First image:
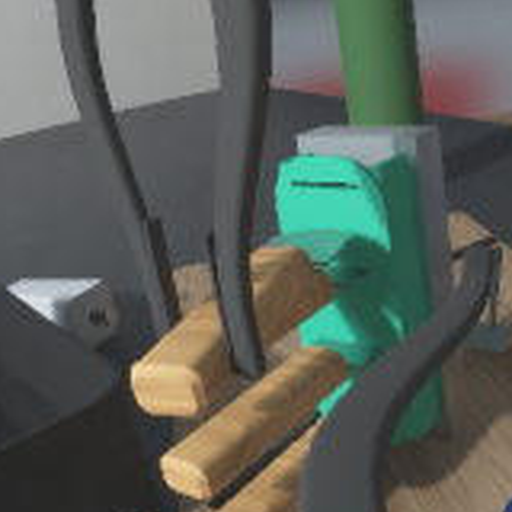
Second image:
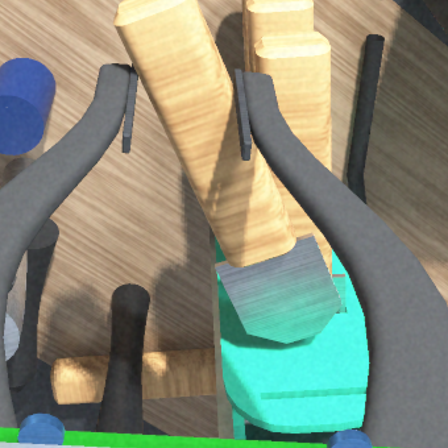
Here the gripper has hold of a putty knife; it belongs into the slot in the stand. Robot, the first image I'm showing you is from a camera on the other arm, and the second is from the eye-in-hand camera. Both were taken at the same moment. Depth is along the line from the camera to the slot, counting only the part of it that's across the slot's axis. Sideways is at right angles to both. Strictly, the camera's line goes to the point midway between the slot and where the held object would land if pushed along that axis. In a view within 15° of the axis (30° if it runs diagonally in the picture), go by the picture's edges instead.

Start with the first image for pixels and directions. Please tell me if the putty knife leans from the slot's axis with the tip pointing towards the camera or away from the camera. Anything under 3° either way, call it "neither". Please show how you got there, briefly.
Tip at [319, 229]
50 mm back along its center line: [264, 287]
If it were straight, that would be at [221, 285]
The difference has a component of 31.1 px towards the camera
At about 2.24 px/mm, that's 31.1 / 2.24 = 13.9 mm
Its rear end leans asin(13.9 / 50) = 16° that way, so its tip points away from the camera
Answer: Away
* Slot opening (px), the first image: [323, 185]
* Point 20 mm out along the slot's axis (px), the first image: [287, 203]
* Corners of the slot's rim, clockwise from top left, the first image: [290, 180], [357, 183], [358, 190], [291, 187]
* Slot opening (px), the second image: [313, 393]
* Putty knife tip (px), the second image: [303, 337]
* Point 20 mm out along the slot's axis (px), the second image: [312, 336]
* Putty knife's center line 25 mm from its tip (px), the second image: [273, 272]
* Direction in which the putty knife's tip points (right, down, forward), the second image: [0.38, 0.84, 0.38]
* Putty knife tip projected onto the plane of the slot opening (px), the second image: [303, 355]
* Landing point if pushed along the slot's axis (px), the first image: [330, 223]

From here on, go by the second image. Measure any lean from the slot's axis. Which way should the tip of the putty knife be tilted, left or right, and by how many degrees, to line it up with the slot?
Left, 17 degrees

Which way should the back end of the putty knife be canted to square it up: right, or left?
It should be canted right.

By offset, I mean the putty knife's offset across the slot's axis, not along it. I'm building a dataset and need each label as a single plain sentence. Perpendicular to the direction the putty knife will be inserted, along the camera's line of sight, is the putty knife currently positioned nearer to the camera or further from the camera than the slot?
It is positioned further from the camera.
